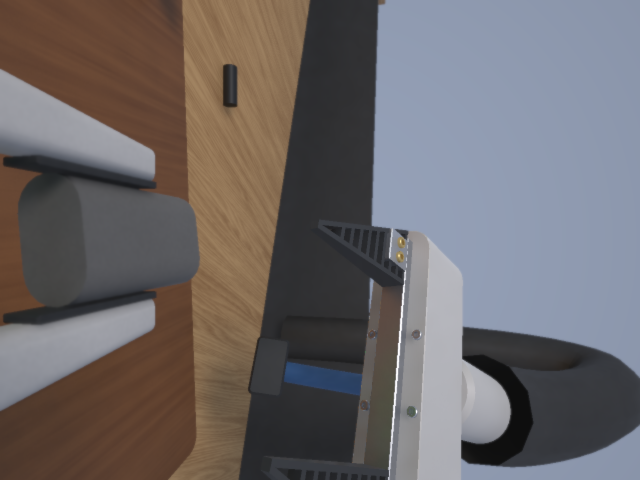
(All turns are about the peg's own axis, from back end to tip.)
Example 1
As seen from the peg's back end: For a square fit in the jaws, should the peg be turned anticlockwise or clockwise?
Clockwise
